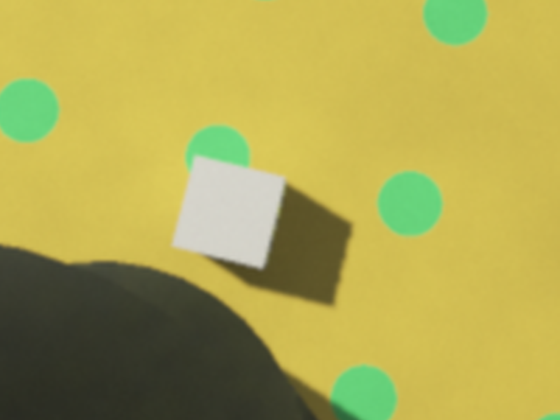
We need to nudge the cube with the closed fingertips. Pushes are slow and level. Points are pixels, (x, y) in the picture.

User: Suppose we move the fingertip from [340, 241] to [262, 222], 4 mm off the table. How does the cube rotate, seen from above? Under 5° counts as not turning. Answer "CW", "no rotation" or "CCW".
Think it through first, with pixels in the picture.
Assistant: In the picture, it goes mostly left.
The center of mass is at [232, 212].
The push's line passes through the center of mass.
Pushing left, through the center of mass, slides it with almost no turn.
Answer: no rotation
